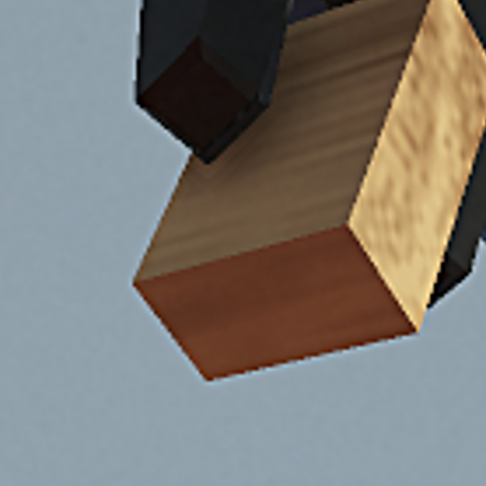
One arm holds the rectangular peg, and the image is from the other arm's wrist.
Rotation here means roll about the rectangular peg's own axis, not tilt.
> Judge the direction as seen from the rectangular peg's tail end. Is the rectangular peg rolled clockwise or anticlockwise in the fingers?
anticlockwise
